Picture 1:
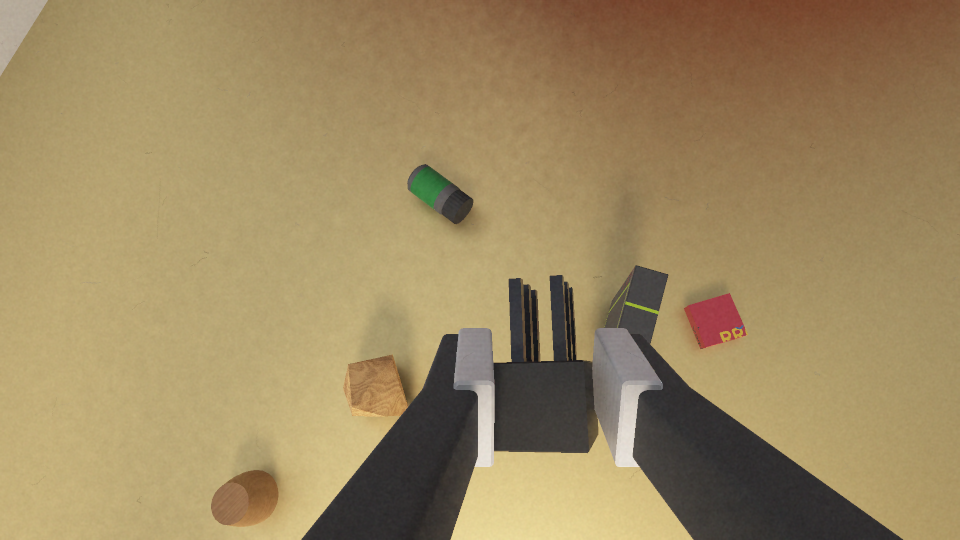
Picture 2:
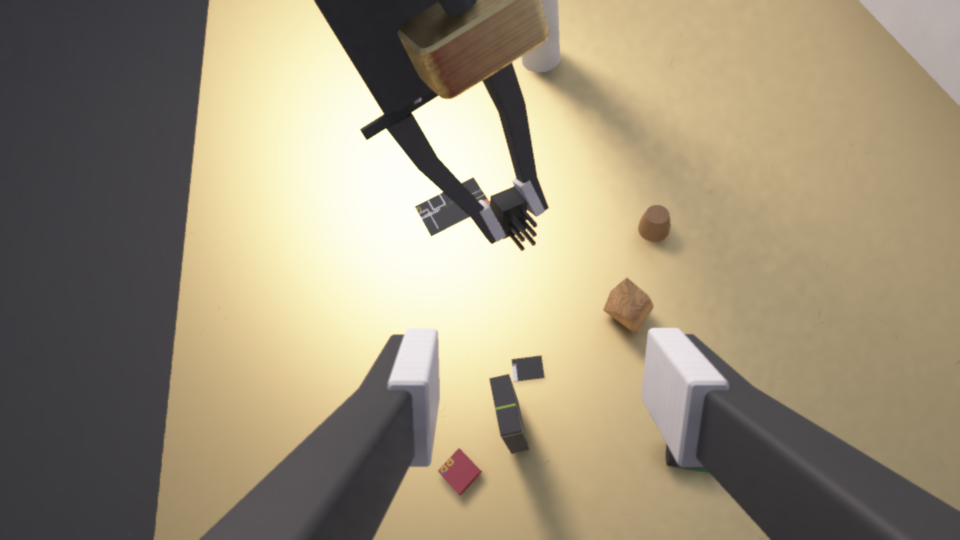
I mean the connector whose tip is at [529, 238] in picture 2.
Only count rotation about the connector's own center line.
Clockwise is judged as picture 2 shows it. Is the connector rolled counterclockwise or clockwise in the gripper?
Clockwise
